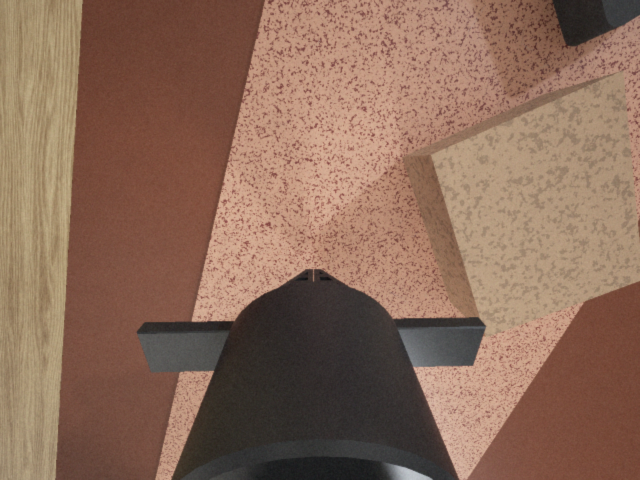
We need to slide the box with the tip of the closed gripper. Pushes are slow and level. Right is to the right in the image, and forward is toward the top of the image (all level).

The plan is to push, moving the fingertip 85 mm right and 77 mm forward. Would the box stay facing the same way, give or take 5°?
No.

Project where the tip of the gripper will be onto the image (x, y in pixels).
(493, 126)
